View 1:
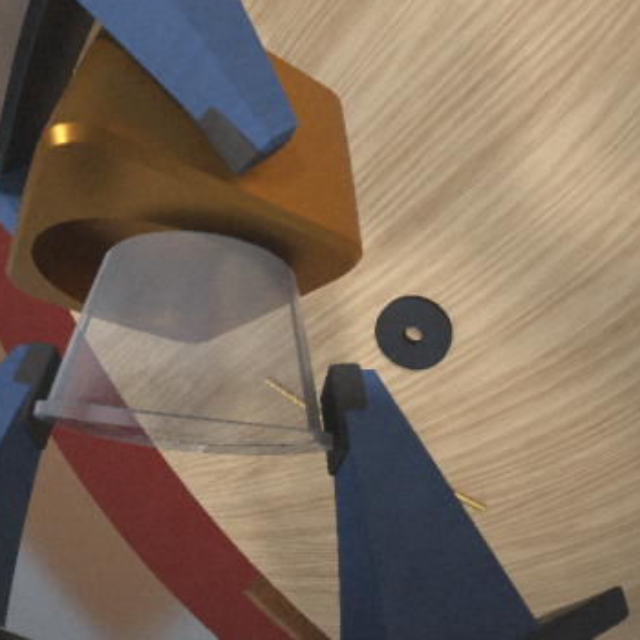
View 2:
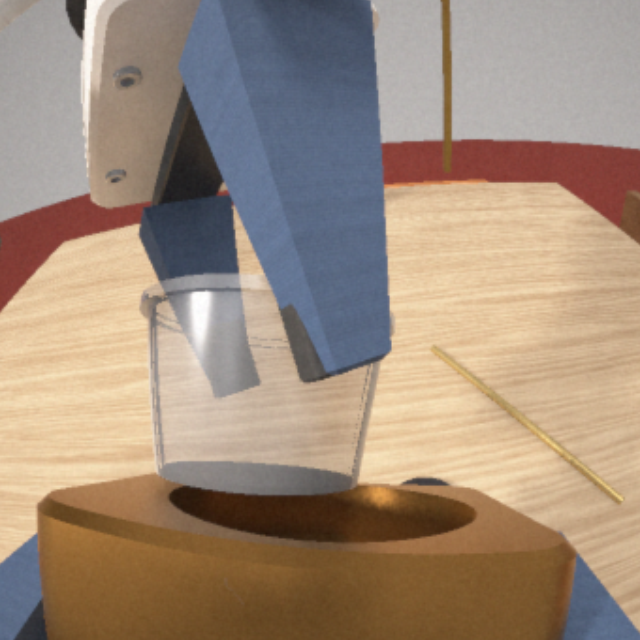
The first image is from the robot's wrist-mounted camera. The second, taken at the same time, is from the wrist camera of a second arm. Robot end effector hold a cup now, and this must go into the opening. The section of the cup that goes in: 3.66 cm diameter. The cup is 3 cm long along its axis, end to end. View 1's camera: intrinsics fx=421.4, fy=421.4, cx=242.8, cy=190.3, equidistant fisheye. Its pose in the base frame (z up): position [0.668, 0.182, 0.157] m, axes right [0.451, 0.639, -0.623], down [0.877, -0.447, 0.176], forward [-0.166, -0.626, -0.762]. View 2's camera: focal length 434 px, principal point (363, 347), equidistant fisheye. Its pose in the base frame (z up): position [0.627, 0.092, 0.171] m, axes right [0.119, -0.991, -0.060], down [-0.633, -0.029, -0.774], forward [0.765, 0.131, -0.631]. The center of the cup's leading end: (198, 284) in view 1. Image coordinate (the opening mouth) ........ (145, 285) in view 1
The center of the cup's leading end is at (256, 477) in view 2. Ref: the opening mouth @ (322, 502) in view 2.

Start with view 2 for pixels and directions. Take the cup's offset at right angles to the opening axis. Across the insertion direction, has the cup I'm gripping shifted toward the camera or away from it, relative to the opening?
It has shifted away from the camera.

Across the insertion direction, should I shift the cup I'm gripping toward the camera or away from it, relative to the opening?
I should shift it toward the camera.
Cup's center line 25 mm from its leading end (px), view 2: (265, 342)
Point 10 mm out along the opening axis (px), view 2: (326, 442)
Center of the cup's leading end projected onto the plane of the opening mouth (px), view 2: (256, 490)
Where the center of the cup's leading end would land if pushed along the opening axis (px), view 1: (200, 273)

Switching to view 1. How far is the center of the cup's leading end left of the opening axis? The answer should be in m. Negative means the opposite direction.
-0.0105

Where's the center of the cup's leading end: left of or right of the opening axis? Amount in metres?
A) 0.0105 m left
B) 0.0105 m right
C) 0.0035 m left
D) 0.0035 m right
B
